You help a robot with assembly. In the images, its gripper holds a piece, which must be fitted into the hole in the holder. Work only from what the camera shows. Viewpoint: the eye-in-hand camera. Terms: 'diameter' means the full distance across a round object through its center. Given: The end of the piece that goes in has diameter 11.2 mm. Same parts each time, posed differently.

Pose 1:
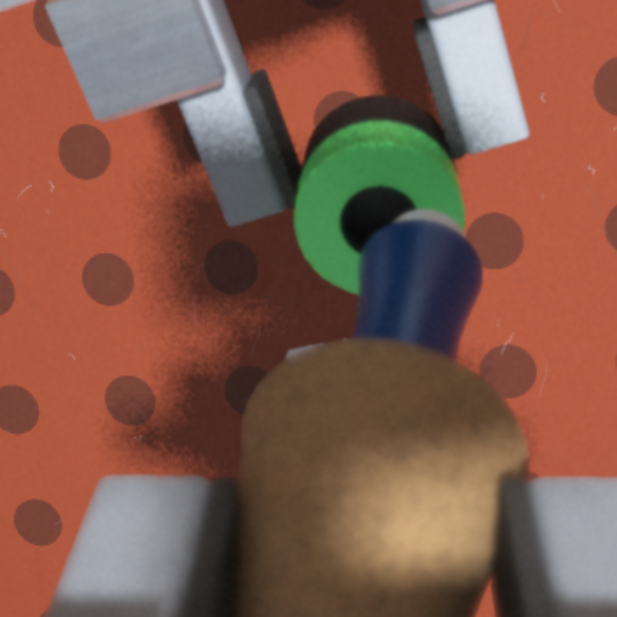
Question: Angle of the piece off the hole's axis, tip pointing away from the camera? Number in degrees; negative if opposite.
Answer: -4
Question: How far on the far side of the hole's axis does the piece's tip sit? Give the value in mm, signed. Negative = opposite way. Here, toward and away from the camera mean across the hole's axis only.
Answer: -1
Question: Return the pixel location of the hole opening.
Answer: (379, 222)

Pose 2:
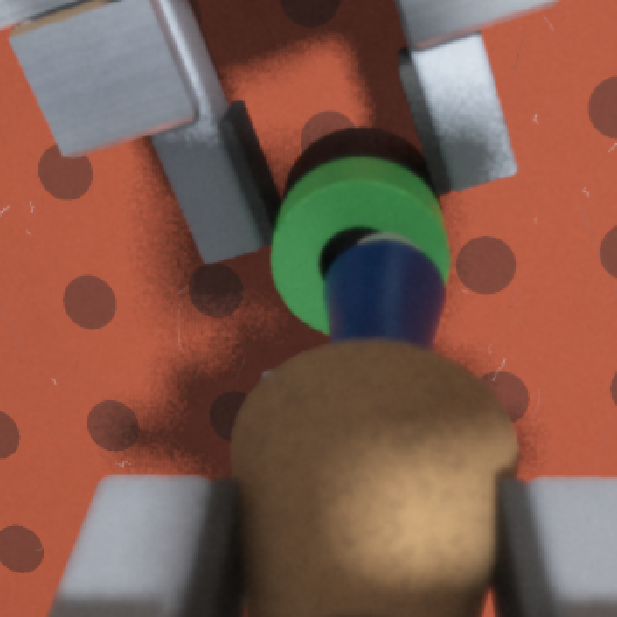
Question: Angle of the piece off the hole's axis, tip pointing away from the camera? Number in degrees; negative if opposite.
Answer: 0
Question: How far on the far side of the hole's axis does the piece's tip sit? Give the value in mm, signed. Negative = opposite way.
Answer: 0
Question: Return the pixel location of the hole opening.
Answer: (360, 264)
